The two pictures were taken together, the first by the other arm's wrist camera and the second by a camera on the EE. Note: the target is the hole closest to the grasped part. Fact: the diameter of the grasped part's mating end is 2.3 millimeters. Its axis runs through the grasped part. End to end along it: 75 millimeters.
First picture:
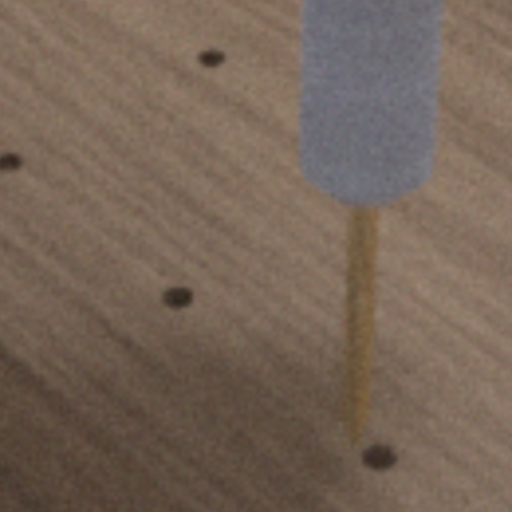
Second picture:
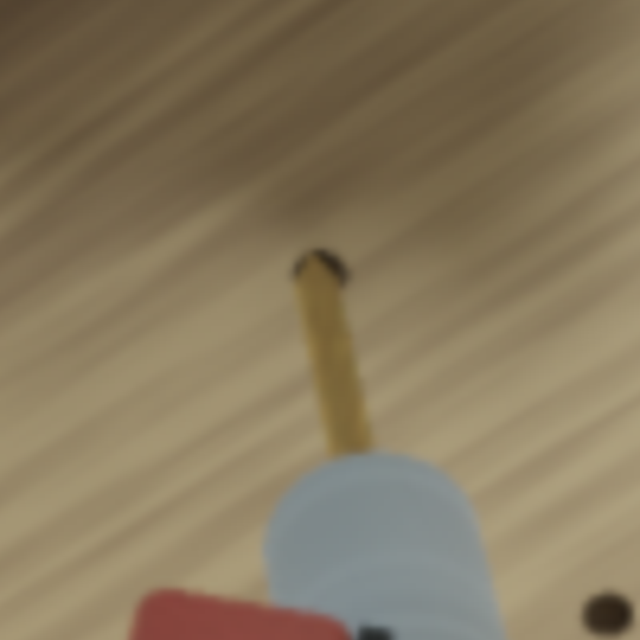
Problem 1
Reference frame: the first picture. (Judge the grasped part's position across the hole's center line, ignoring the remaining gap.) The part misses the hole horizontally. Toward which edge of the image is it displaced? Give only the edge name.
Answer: left

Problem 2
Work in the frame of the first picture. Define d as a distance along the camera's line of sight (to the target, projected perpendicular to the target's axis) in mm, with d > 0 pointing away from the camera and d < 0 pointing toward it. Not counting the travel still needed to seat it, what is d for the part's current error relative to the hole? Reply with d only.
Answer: -0.7

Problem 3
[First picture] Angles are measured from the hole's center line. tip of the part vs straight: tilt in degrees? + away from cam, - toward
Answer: -7°

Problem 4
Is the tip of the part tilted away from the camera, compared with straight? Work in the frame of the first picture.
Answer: No

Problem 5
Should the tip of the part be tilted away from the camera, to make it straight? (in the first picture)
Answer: Yes
